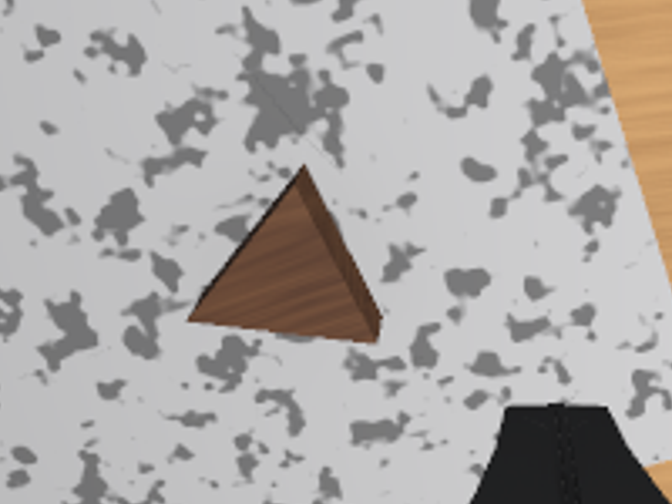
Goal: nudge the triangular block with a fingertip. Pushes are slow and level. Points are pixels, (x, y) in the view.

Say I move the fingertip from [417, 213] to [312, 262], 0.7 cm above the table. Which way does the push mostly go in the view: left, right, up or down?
left

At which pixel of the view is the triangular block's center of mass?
[291, 272]

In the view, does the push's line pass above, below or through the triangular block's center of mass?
Through it

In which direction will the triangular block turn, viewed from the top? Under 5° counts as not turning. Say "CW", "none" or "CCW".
none
